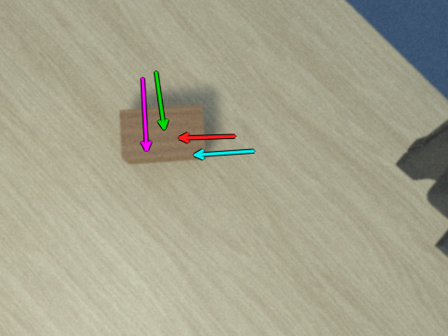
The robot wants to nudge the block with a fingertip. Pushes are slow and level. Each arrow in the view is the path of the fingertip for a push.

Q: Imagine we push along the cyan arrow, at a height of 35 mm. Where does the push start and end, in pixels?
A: From (253, 151) to (195, 155)

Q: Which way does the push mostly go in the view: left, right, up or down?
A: left

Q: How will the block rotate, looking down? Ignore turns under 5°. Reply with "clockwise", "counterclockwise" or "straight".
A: clockwise
